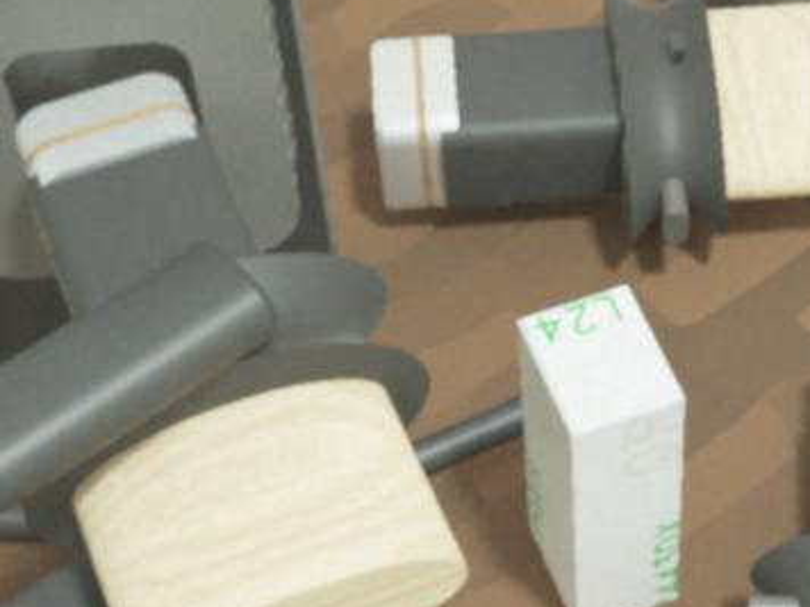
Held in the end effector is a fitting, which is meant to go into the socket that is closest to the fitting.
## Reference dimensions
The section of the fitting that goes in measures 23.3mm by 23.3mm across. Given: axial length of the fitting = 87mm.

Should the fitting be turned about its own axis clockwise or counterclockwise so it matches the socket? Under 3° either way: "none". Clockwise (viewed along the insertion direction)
none
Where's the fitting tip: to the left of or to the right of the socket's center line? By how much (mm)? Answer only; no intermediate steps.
0 mm
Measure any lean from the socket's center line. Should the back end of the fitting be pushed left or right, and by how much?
Left, 15.1°
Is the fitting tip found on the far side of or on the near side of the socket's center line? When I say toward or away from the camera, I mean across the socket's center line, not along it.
far side
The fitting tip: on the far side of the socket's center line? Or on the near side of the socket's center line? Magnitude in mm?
3 mm to the far side
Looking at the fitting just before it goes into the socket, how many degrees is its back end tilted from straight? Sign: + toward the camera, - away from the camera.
+5.7°
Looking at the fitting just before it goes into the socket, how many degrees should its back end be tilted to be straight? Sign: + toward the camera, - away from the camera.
-5.7°
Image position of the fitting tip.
x=108, y=145
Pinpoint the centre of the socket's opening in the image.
x=107, y=108
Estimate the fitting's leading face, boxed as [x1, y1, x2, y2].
[12, 66, 198, 221]
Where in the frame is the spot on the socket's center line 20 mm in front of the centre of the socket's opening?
x=108, y=219
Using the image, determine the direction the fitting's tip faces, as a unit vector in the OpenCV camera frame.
[-0.42, -0.72, 0.55]
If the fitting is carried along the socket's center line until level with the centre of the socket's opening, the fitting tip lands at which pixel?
x=108, y=122
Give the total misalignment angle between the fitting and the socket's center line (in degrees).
16.1
